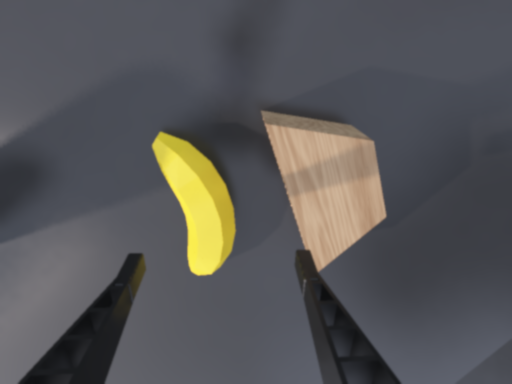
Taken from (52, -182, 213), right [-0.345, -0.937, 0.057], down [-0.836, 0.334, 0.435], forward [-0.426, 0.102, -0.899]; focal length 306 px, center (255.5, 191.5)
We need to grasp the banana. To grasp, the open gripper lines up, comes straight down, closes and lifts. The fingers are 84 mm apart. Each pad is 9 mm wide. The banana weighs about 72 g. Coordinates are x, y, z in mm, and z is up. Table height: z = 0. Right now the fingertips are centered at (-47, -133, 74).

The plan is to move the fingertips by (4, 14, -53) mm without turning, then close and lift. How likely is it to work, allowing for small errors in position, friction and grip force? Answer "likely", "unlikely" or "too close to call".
too close to call

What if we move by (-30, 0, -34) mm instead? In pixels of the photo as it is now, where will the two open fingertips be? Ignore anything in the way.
(179, 262) and (298, 259)

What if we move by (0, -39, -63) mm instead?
(217, 189) and (330, 188)
